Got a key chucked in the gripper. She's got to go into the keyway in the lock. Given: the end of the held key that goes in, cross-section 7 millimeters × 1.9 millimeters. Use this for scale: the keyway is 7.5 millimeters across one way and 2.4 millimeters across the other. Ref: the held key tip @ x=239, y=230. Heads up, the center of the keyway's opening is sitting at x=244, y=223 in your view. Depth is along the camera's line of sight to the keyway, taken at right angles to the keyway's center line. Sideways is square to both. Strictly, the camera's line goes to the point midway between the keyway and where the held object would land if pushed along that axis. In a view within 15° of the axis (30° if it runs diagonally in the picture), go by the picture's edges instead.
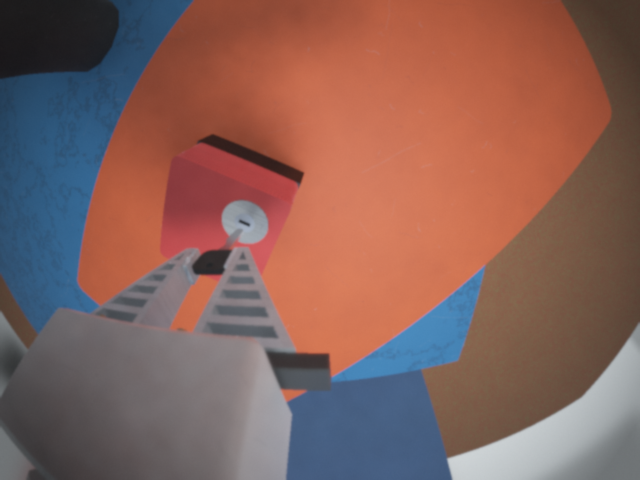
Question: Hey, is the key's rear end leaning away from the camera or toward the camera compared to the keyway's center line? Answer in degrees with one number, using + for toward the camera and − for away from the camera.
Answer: 6

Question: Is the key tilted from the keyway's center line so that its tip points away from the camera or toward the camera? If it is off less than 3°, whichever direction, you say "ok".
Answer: away

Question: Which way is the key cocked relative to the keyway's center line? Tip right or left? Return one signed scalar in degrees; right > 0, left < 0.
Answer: 4

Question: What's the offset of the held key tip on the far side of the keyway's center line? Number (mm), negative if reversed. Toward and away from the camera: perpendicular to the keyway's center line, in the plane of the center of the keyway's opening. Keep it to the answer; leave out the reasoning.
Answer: 1
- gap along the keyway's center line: 7 mm
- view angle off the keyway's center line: 35°
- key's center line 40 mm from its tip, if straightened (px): x=215, y=273

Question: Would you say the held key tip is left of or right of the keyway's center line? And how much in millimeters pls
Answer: 0 mm

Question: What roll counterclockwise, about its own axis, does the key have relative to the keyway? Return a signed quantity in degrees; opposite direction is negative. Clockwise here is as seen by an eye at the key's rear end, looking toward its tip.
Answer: 29
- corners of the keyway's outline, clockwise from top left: x=239, y=219, x=250, y=223, x=249, y=227, x=238, y=222
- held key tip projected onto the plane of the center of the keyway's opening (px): x=243, y=224
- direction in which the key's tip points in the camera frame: [0.03, -0.44, 0.90]
